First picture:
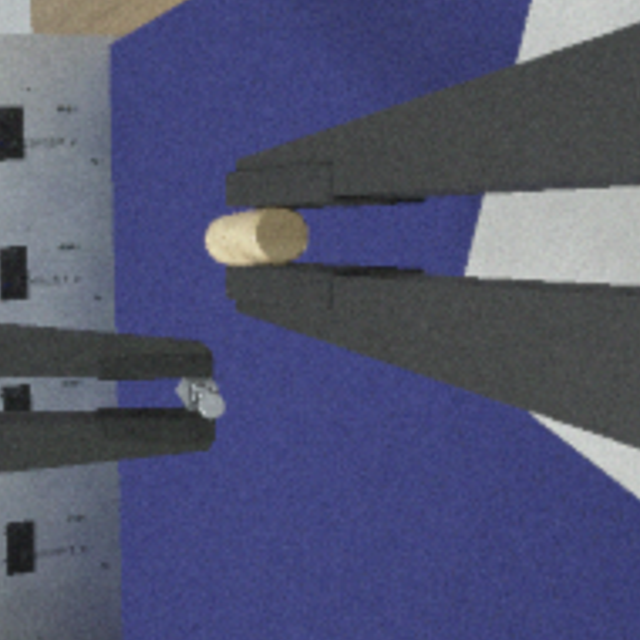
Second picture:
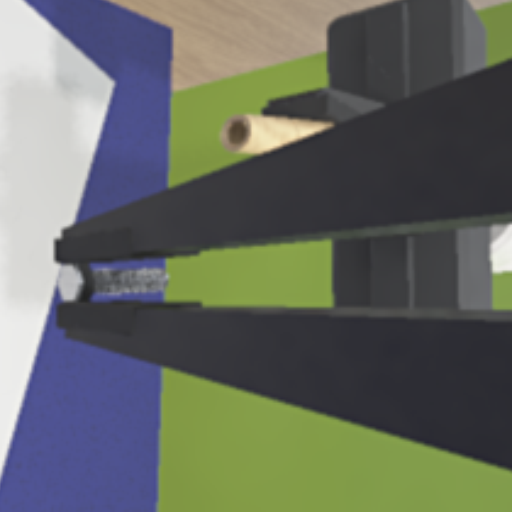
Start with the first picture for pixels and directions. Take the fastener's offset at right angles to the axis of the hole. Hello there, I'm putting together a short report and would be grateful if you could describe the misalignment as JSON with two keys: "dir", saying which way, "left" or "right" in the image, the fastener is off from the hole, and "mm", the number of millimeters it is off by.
{"dir": "right", "mm": 1.8}

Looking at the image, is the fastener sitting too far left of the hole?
No

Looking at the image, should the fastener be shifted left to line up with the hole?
Yes

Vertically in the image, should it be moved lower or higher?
Higher

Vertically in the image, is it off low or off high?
Low

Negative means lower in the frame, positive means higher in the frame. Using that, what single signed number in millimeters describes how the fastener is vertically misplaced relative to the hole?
-38.3 mm

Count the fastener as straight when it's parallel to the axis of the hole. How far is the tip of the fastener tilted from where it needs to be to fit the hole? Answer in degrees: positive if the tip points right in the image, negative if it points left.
-3°

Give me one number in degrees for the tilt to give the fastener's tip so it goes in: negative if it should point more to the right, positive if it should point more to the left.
-3°
